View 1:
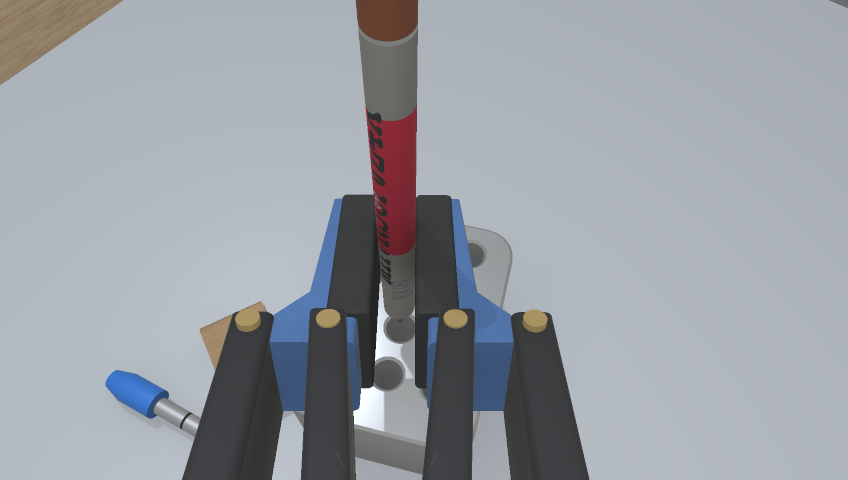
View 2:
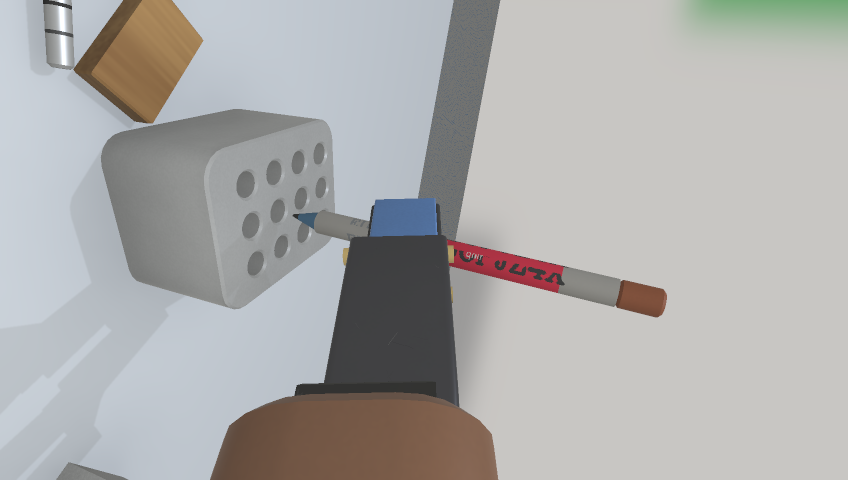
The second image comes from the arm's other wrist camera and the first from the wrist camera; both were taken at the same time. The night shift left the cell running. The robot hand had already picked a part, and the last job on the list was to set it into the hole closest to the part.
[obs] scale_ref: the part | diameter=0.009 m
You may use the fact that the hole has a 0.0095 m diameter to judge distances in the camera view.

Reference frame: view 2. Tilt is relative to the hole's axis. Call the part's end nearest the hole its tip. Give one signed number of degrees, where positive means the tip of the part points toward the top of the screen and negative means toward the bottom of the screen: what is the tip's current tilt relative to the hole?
2
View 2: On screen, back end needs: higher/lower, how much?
Higher, 2°
